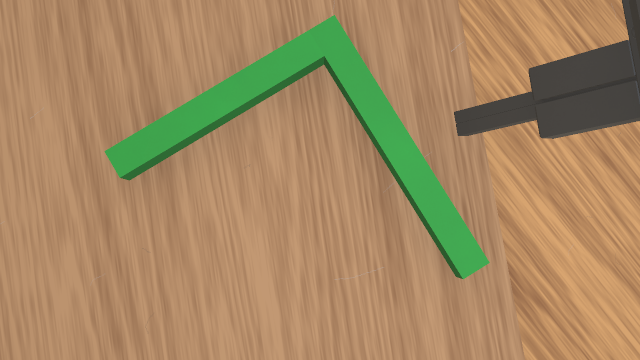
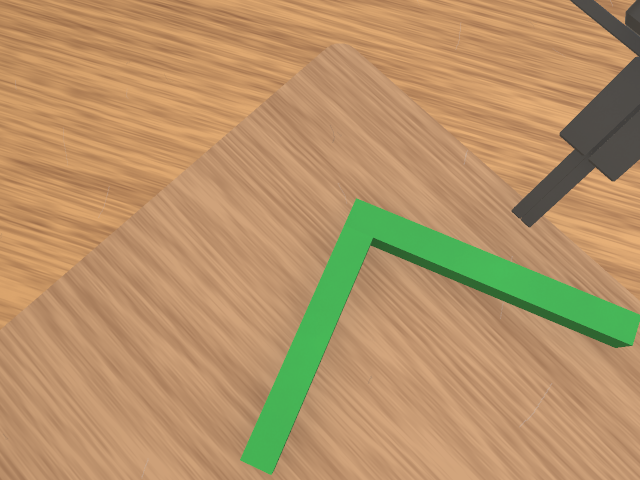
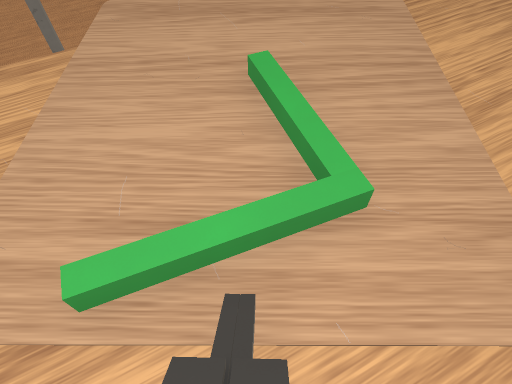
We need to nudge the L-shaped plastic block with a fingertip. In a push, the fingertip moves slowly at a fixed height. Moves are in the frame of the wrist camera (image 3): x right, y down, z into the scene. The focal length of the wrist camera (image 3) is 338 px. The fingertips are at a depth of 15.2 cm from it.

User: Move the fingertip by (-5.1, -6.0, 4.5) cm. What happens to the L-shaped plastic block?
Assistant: It slides, and turns clockwise by about 35° (seen from above).
